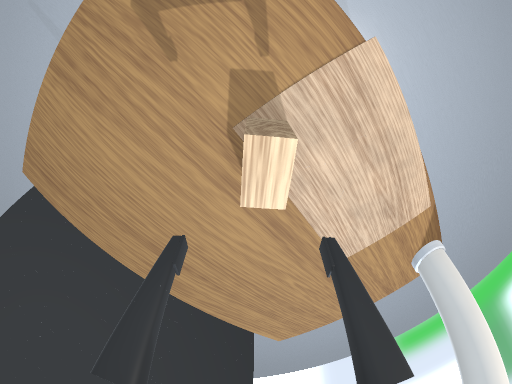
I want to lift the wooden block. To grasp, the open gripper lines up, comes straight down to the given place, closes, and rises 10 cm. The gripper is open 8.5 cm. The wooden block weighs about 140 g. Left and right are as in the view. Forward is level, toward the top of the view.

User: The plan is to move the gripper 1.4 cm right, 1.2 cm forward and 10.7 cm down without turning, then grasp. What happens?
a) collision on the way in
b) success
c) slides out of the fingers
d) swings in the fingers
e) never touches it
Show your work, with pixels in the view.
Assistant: Open fingertips: [226, 157] and [309, 158]
Their height above the table: 4.3 cm
Way in: clear.
The fingers overlap it by 2.7 cm from their tips.
Width at the pads: 4.5 cm
Once gripped, the pads press on it head-on.
Weight: about 140 g
Center of mass: [265, 160], 0.6 cm horizontally from the middle of where it's gripped
The pads can hold that.
Answer: b
